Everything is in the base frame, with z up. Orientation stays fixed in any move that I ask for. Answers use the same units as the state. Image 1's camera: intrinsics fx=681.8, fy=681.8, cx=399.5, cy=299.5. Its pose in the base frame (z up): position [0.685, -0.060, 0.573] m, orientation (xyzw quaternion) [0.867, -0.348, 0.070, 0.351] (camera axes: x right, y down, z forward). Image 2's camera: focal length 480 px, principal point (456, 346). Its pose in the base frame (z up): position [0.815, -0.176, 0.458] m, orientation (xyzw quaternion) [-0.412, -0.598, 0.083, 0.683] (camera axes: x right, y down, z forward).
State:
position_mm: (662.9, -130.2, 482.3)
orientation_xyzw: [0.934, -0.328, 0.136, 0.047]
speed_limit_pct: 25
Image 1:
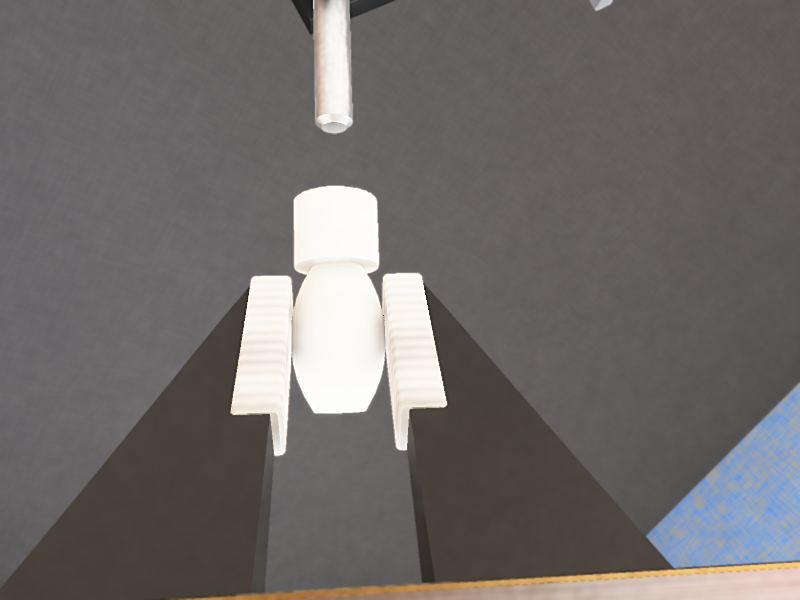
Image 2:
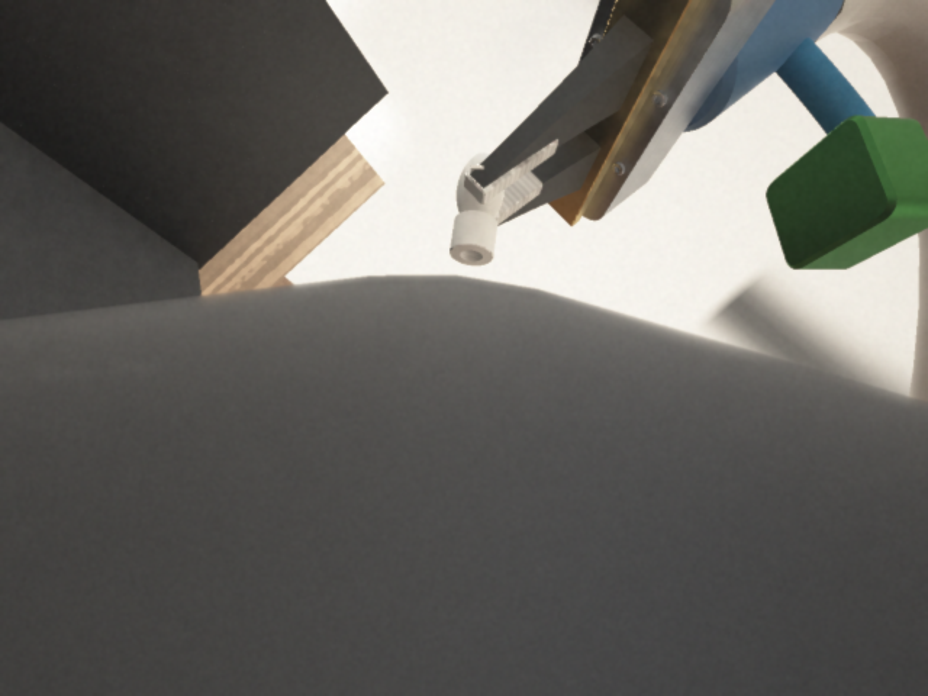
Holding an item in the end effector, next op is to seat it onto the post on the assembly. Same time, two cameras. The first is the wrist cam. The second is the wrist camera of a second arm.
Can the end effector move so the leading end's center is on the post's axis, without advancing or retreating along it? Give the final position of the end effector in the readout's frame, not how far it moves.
(662.4, -131.4, 481.2)
